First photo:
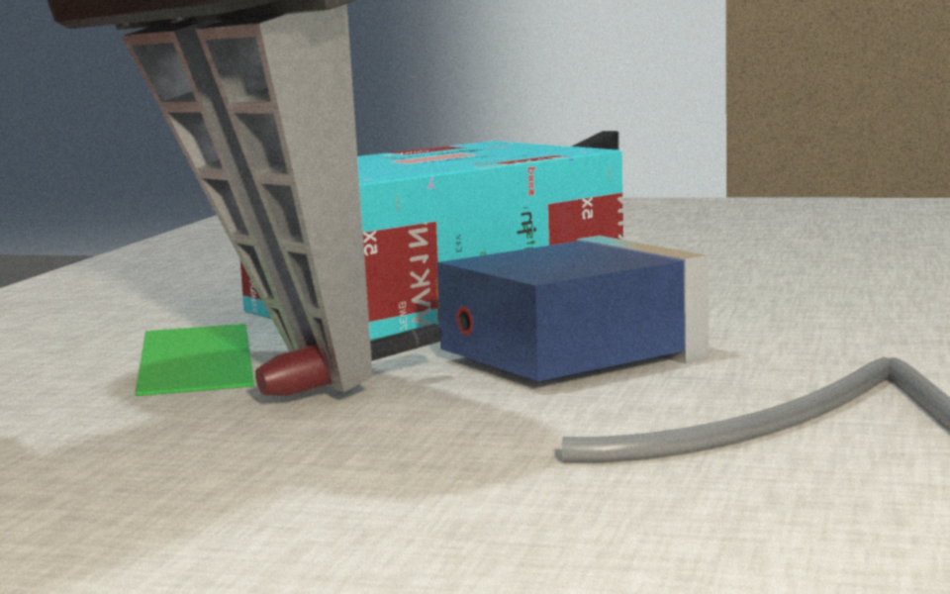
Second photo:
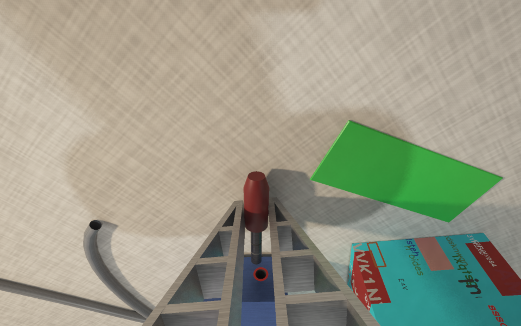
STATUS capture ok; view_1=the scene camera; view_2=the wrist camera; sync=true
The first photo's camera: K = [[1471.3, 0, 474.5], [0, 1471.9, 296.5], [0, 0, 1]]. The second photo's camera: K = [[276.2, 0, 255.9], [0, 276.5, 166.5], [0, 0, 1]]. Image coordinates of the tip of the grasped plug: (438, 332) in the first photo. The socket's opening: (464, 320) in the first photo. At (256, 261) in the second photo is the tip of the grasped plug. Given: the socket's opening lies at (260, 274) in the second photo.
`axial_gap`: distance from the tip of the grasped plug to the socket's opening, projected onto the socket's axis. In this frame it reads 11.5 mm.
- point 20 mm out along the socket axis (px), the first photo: (411, 330)
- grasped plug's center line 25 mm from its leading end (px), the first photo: (368, 351)
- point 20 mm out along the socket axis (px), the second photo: (259, 254)
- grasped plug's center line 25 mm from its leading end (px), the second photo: (256, 230)
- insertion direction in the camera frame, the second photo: [0.04, 0.79, 0.61]
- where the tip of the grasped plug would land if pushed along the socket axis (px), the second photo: (257, 271)
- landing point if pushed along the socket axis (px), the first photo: (469, 326)

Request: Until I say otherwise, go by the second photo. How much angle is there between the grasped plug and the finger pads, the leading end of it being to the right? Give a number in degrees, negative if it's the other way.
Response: -6

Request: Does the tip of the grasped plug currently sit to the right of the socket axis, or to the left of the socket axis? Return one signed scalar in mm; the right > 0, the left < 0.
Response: -2.3

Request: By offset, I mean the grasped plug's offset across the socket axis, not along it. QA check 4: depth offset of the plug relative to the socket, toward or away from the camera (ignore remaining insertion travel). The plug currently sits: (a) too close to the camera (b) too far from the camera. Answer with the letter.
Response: b

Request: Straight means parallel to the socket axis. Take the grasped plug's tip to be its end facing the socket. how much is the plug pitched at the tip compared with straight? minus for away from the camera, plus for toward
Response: +5°

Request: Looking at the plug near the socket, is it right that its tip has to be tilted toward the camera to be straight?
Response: No
